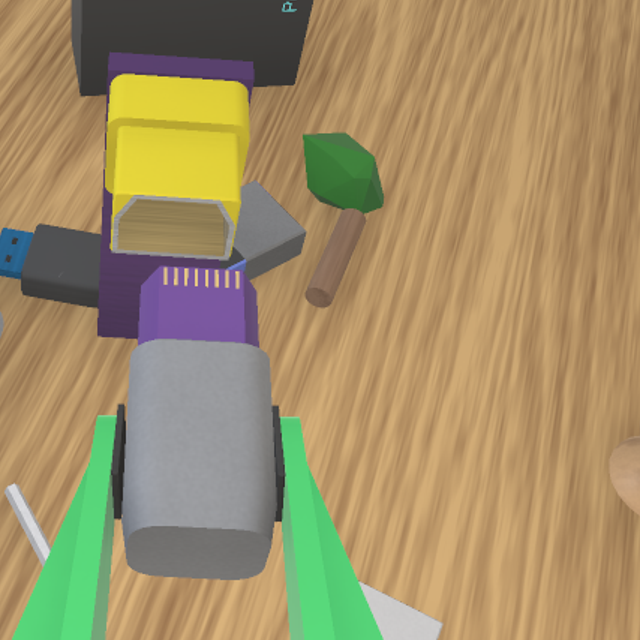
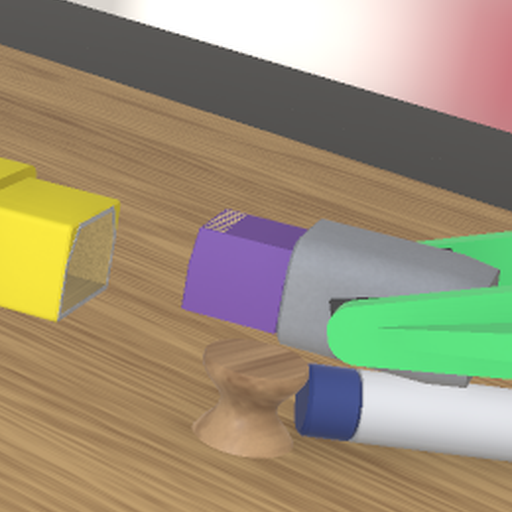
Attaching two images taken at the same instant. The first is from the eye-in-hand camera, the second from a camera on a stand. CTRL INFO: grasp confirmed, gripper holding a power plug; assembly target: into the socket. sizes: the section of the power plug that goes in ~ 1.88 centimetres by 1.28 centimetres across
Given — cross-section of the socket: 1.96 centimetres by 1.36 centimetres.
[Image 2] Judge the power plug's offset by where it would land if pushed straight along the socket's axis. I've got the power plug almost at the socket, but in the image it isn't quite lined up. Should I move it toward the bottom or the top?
bottom

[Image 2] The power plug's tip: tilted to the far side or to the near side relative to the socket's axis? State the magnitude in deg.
0 degrees

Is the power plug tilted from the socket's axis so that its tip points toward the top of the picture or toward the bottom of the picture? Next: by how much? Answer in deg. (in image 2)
0 degrees
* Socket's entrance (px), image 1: (173, 227)
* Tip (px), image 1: (198, 292)
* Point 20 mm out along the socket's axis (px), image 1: (171, 317)
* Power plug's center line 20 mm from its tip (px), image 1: (197, 395)
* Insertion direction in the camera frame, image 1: [0.04, -0.79, 0.62]
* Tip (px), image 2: (206, 255)
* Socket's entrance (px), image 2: (90, 259)
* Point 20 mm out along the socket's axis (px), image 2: (205, 290)
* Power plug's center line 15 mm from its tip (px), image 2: (294, 278)
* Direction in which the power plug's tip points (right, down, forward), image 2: [-0.94, -0.22, 0.27]
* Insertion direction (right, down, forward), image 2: [-0.94, -0.22, 0.27]
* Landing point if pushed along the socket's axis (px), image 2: (103, 228)
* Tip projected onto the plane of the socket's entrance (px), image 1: (198, 211)

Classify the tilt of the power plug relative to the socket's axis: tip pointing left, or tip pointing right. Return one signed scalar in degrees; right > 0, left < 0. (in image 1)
0
